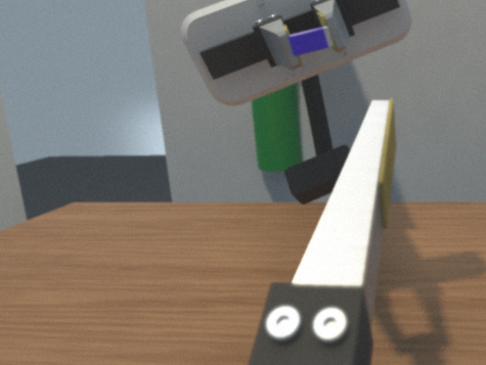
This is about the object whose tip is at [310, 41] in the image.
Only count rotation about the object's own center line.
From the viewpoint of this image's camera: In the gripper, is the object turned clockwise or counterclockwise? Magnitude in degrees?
clockwise, 7.2°
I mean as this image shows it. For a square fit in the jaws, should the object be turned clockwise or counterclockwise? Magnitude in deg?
counterclockwise, 7.2°
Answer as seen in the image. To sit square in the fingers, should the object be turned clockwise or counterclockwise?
counterclockwise
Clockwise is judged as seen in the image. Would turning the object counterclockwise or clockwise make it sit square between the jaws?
counterclockwise
